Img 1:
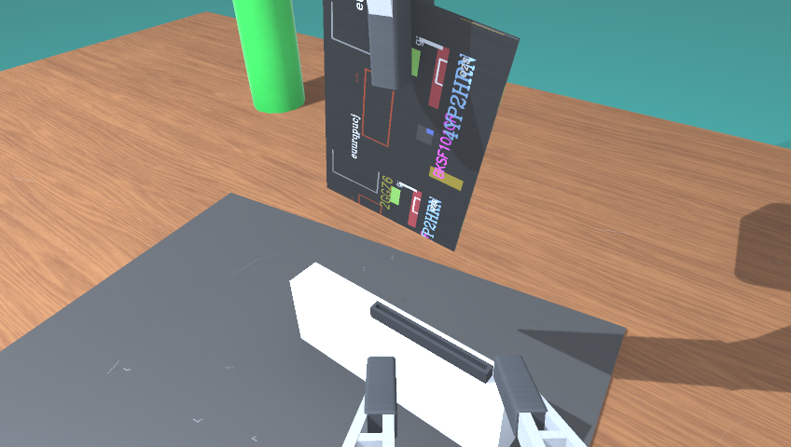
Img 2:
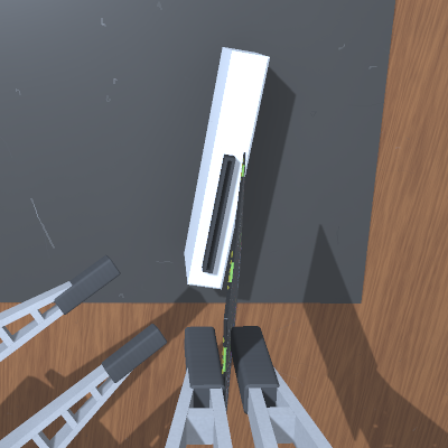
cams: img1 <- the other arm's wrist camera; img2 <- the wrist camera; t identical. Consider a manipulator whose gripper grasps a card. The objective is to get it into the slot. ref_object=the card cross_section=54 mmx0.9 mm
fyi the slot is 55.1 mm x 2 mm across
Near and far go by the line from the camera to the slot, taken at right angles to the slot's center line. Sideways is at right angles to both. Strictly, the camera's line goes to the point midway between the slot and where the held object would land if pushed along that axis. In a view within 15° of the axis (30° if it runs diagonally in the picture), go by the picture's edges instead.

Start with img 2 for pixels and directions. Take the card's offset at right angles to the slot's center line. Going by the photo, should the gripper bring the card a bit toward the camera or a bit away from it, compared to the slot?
A bit away from the camera, 15.7 mm.
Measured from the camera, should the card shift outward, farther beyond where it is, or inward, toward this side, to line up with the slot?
Outward
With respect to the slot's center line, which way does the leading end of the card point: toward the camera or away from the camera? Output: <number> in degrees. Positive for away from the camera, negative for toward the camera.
-9.4
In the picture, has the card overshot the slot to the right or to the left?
It has overshot to the right.
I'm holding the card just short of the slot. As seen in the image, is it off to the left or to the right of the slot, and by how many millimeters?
To the right, 9.0 mm
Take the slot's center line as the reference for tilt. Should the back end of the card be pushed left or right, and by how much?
Right, 14.4°
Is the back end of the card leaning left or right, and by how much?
Left, 14.4°
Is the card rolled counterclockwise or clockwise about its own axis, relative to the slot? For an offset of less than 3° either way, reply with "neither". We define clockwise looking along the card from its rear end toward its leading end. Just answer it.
counterclockwise
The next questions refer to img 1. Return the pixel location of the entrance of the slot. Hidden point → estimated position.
(427, 334)
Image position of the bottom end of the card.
(388, 218)
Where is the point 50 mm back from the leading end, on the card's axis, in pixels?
(402, 113)
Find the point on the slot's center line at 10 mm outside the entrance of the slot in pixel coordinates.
(427, 317)
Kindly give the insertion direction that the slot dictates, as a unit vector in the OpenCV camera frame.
[0.03, 0.80, 0.60]
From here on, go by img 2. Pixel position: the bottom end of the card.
(241, 216)
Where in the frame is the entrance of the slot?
(218, 216)
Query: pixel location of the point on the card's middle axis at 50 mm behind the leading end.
(232, 304)
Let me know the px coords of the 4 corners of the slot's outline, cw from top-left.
(227, 161), (232, 161), (210, 269), (206, 269)
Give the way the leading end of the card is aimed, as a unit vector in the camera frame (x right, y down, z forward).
[0.16, -0.49, 0.86]
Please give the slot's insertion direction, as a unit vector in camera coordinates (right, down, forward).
[-0.02, -0.27, 0.96]
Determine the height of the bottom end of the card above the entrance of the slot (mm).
50.8 mm
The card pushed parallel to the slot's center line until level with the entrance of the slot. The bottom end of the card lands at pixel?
(226, 180)
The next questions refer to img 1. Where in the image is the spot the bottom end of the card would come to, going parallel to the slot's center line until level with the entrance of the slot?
(393, 314)
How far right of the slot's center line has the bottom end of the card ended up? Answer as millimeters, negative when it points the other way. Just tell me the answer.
-14.1
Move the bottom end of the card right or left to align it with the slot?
right
